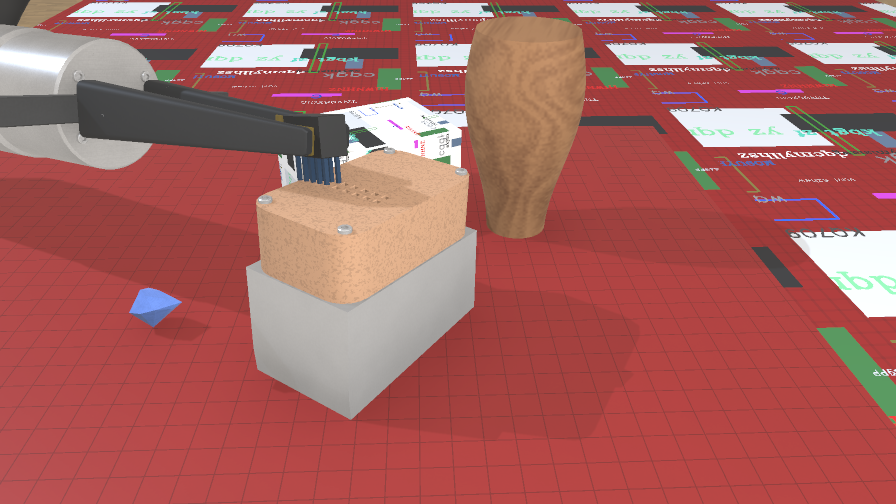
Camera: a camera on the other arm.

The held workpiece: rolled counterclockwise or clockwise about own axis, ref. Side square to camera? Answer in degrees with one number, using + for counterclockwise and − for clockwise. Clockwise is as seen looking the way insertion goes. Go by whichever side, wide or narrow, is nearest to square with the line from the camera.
29

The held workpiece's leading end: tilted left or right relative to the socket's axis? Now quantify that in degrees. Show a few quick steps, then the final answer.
Leading end at (319, 181)
20 mm back along its center line: (314, 128)
If it were straight, that would be at (317, 131)
The difference has a component of 3.4 px left
At about 2.73 px/mm, that's 3.4 / 2.73 = 1.2 mm
Its rear end leans asin(1.2 / 20) = 3° that way, so its leading end points right
Answer: right, 3°

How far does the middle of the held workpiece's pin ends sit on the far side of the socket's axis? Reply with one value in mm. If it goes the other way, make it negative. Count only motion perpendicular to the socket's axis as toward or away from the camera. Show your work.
Leading end at (319, 181), socket at (360, 192)
Gap along the axis ≈ 3.0 mm
Pushed straight in, it lands at (319, 188)
Its miss has a component of 3.7 px farther from the camera
Scale that way ≈ 1.01 px/mm
Offset = 3.7 / 1.01 = 3.7 mm
Answer: 3.7

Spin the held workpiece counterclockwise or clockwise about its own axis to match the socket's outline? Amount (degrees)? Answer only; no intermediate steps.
counterclockwise, 16°

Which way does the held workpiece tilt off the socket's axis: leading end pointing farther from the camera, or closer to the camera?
closer

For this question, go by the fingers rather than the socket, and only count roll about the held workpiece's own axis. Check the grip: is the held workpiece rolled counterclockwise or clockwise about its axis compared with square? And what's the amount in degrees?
clockwise, 25°
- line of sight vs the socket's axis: 67°
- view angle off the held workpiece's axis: 82°
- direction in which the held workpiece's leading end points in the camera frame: [0.04, 0.97, 0.25]
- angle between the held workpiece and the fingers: 82°
